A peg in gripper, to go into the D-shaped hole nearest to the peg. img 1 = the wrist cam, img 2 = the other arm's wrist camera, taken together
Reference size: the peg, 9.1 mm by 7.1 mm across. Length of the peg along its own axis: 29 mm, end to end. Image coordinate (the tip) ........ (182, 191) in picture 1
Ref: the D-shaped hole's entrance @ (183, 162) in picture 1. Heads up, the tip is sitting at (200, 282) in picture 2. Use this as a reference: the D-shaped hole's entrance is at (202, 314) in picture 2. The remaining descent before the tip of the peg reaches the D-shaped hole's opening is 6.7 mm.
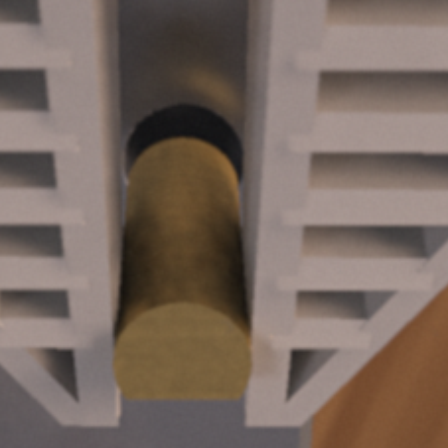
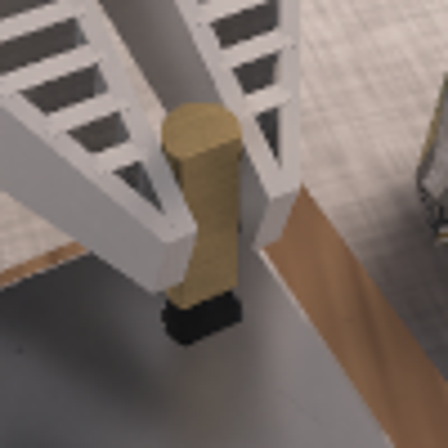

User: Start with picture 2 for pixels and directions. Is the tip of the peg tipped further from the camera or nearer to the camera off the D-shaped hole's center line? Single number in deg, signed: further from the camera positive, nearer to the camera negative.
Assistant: 0
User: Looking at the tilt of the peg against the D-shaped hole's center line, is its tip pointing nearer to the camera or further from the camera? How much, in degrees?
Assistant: 0 degrees
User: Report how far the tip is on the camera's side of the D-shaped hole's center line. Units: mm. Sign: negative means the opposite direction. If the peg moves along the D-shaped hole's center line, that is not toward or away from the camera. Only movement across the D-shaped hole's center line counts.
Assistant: -0.1
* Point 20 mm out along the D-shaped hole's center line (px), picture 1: (183, 264)
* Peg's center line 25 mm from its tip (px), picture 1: (182, 339)
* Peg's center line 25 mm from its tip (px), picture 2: (201, 152)
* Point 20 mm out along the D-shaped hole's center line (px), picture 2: (202, 216)
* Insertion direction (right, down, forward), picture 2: [-0.02, 0.73, 0.68]
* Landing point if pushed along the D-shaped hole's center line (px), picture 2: (200, 313)
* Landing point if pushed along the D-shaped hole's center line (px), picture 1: (182, 160)
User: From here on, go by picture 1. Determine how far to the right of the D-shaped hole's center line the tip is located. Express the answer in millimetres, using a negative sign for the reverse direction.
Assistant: -0.1
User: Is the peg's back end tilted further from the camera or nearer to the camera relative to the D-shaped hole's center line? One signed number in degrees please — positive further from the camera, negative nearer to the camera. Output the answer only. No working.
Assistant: 0
